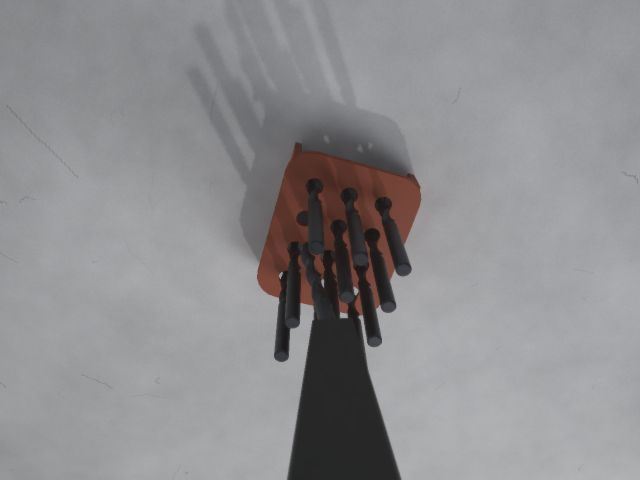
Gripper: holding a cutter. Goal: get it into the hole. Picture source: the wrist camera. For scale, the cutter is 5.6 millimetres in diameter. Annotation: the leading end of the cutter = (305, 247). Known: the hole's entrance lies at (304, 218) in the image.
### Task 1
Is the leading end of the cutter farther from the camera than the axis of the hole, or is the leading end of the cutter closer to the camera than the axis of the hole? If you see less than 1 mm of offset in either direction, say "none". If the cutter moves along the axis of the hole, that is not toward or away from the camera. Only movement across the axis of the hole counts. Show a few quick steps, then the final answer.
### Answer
Leading end at (305, 247), hole at (304, 218)
Gap along the axis ≈ 24.9 mm
Pushed straight in, it lands at (305, 221)
Its miss has a component of 3.0 px farther from the camera
Scale that way ≈ 2.07 px/mm
Offset = 3.0 / 2.07 = 1.4 mm
So: Farther
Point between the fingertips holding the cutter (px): (333, 337)
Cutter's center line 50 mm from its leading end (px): (325, 315)
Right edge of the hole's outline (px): (313, 218)
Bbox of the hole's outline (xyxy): [296, 210, 313, 226]
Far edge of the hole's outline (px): (304, 226)
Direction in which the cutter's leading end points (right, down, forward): [-0.16, -0.43, 0.89]
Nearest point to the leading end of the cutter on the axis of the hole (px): (304, 243)
